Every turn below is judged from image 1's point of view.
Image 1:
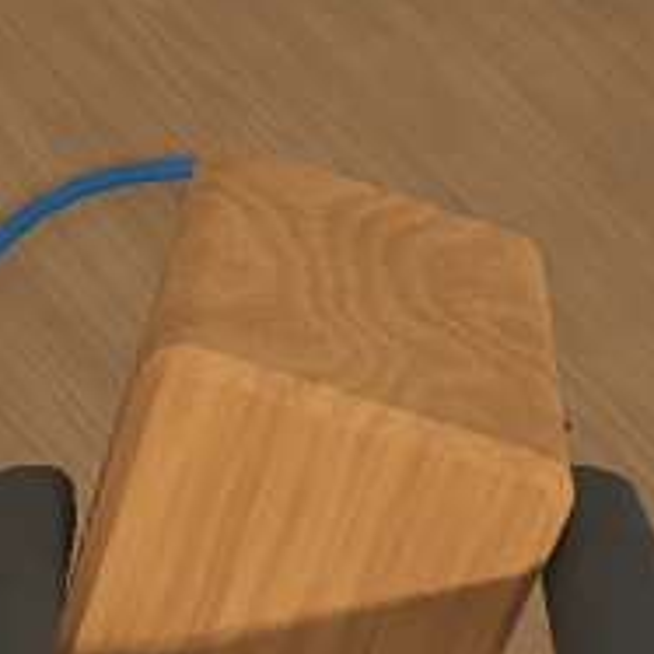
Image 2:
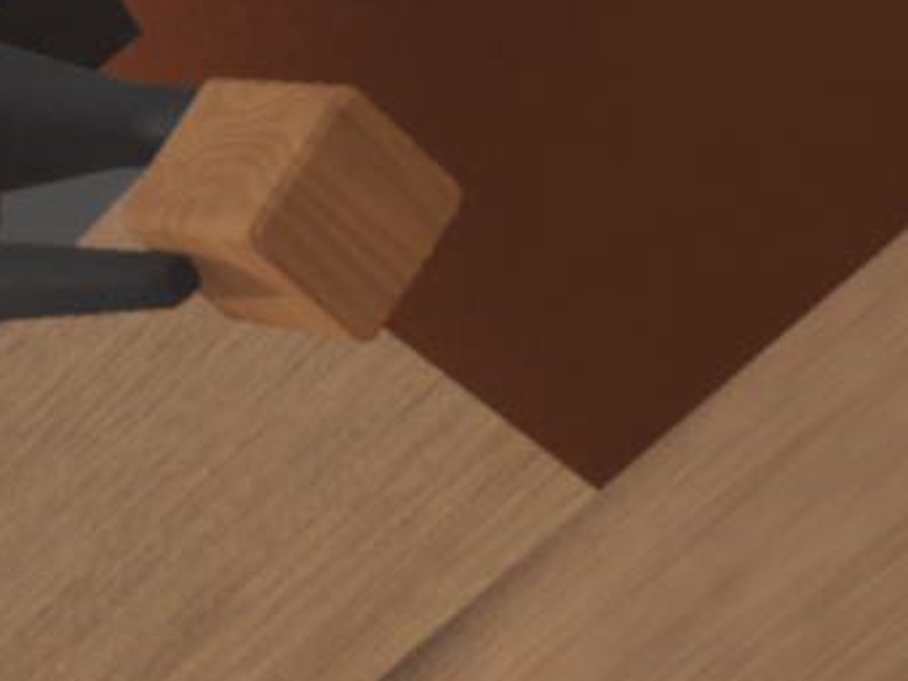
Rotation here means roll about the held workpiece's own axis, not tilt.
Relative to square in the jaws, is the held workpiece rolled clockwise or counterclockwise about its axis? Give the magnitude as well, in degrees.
clockwise, 18.1°
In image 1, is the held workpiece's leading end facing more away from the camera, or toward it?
away
